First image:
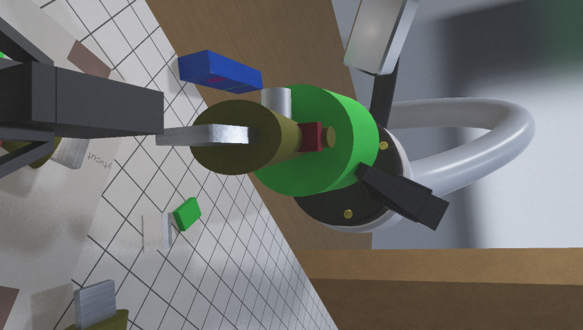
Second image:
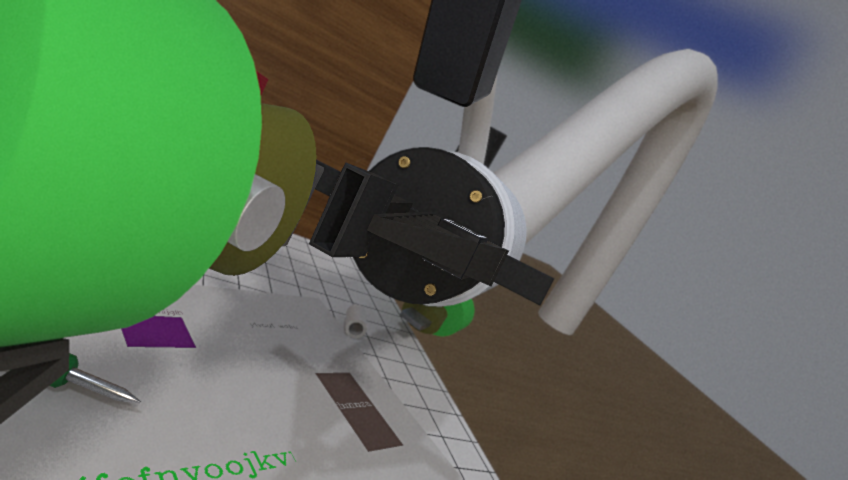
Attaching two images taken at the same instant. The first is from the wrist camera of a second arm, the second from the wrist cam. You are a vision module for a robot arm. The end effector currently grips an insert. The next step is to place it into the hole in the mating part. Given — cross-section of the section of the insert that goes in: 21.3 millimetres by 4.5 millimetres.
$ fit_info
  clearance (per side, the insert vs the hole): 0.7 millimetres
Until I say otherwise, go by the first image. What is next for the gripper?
Tilt the insert's tail end 3° toward the bottom of the picture and 3° further from the camera, pivoting on its leading end. Move the insert 2.4 mm toward the top of the picture. Then guide it straight in.

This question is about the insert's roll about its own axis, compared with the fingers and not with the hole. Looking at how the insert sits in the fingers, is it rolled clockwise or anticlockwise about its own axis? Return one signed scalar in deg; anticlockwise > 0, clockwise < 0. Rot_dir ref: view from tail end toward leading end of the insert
-26

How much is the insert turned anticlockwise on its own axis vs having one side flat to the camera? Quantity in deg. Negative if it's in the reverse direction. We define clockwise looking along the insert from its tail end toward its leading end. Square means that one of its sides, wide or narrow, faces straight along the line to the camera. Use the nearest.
-5
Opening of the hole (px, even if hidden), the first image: (124, 117)
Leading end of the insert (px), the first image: (180, 135)
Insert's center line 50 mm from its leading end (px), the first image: (284, 140)
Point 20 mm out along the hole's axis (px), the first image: (190, 127)
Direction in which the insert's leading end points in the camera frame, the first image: [-0.53, 0.04, -0.85]
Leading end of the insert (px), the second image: (298, 203)
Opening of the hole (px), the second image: (338, 209)
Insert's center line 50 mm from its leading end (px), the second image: (146, 161)
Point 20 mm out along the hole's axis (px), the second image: (301, 203)
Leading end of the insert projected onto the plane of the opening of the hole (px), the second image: (330, 208)
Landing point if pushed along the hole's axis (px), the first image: (121, 128)

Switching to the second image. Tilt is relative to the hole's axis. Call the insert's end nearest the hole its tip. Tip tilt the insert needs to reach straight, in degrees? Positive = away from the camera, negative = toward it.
-3°

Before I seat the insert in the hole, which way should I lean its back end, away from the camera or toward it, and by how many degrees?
Away from the camera, by 3 degrees.
